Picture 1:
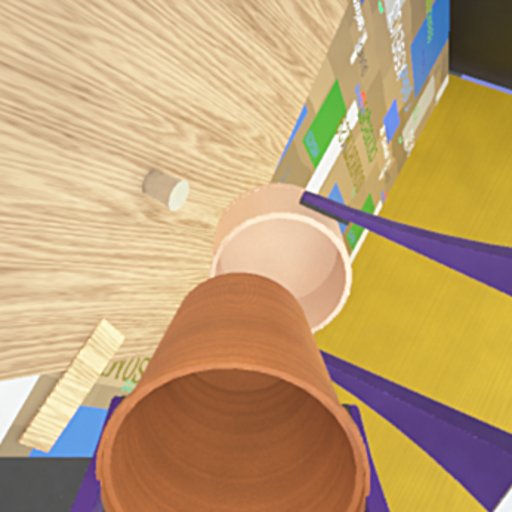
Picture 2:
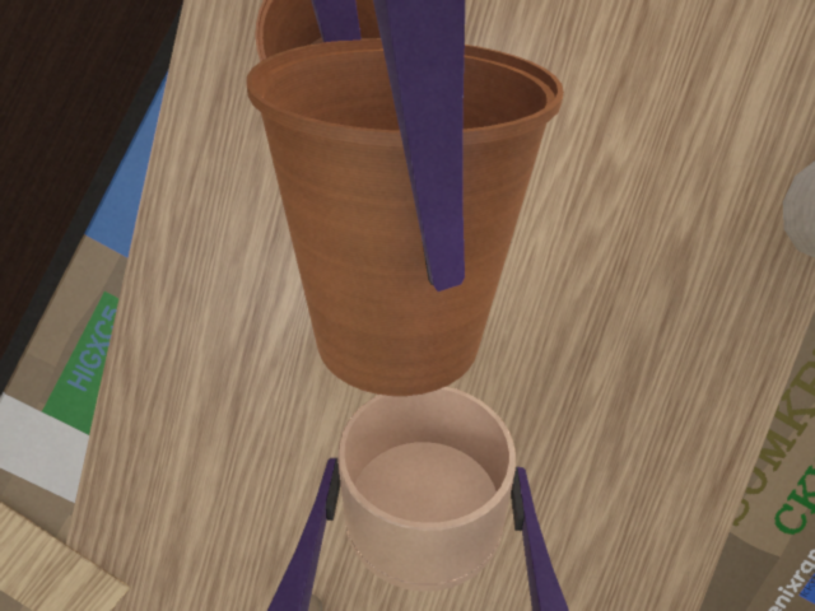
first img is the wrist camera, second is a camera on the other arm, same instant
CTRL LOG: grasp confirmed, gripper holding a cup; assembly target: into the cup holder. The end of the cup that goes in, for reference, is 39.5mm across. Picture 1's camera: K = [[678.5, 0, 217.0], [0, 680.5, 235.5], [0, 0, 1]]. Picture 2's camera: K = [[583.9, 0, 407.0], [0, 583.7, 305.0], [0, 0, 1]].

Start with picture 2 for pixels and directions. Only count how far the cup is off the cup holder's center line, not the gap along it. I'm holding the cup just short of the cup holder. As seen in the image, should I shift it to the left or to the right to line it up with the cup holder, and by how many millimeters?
To the right, 7.7 mm
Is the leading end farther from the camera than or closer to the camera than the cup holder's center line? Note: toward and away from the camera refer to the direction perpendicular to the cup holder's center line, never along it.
Farther
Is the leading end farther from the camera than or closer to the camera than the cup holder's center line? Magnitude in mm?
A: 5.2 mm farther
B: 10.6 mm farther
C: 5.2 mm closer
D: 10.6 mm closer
B
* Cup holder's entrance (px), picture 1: (280, 279)
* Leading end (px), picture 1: (240, 334)
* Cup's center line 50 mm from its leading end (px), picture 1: (233, 443)
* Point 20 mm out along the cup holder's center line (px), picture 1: (282, 309)
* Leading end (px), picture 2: (398, 337)
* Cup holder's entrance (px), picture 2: (426, 447)
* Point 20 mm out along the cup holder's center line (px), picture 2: (428, 395)
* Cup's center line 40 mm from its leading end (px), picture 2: (402, 189)
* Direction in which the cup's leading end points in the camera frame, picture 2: [-0.03, 0.80, 0.60]
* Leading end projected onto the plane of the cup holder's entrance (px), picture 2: (398, 416)
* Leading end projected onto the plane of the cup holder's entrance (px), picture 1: (241, 288)
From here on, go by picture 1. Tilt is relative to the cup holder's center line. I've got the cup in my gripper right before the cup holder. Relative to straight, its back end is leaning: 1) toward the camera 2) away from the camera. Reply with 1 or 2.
1
